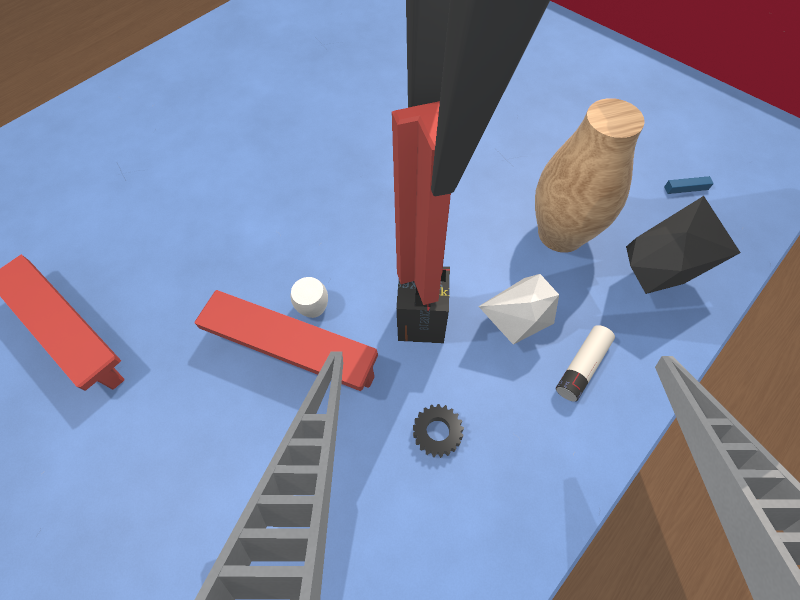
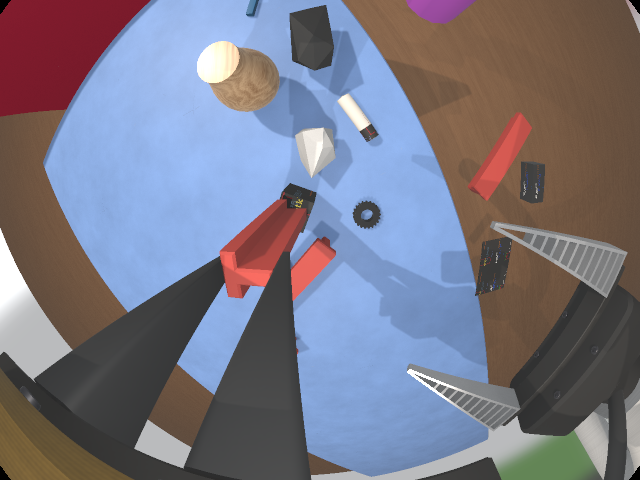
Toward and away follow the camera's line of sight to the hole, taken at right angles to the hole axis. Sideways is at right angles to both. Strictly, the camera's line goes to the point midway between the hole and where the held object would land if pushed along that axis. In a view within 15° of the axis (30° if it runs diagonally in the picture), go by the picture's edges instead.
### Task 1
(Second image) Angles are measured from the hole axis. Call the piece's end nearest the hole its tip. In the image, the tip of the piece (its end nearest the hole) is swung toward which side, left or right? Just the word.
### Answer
right

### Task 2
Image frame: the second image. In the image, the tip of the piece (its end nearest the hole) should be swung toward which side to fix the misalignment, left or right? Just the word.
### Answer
left

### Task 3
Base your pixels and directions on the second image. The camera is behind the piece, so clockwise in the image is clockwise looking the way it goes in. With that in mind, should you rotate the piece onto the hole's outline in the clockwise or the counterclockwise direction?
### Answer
Rotate it in the clockwise direction.

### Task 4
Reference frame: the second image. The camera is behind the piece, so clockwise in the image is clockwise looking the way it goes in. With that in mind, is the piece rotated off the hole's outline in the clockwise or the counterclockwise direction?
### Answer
It's rotated off in the counterclockwise direction.

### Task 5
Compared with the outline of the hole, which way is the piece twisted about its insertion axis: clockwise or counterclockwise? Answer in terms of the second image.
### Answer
It's twisted counterclockwise.
